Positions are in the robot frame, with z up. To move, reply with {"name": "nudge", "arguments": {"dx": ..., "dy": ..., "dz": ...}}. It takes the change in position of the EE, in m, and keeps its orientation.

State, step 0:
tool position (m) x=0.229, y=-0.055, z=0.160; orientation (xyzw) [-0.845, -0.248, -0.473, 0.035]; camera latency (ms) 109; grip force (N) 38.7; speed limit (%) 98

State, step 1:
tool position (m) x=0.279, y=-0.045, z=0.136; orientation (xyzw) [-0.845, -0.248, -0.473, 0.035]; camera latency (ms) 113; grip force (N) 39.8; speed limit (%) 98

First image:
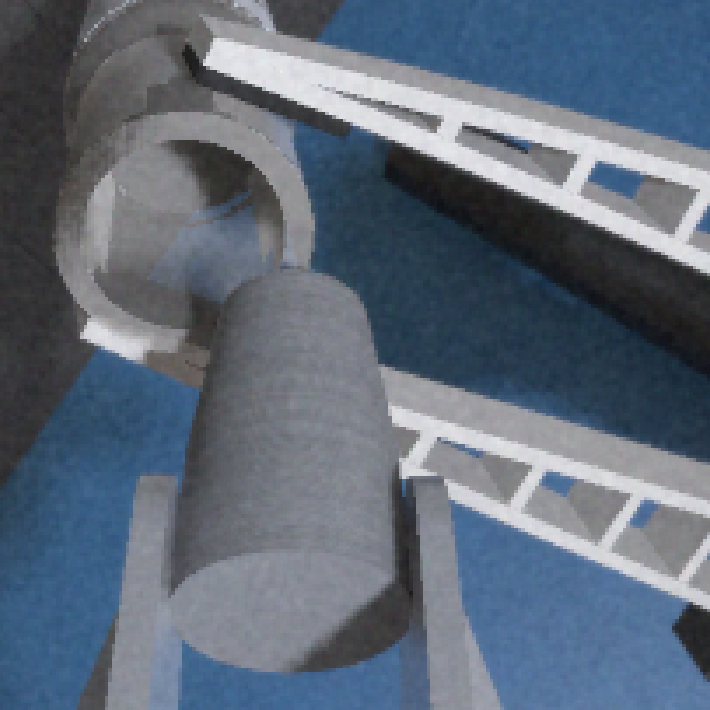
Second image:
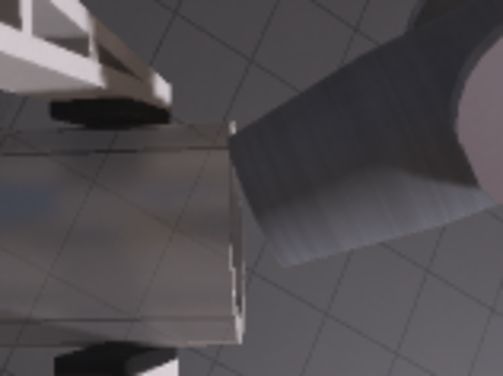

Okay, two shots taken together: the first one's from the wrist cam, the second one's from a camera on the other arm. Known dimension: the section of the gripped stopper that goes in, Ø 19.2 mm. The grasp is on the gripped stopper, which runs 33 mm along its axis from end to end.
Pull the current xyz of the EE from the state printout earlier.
x=0.279, y=-0.045, z=0.136
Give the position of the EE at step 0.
x=0.229, y=-0.055, z=0.160
